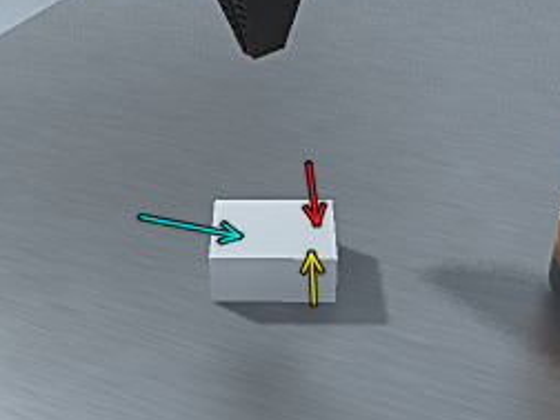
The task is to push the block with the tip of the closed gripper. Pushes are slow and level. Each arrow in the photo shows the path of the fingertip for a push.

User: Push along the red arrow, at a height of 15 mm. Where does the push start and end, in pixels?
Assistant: From [308, 163] to [317, 223]

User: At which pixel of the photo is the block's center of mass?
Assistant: [273, 249]

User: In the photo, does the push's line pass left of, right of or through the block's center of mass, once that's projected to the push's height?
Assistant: Right of it

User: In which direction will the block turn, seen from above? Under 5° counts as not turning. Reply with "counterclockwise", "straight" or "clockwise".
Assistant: clockwise
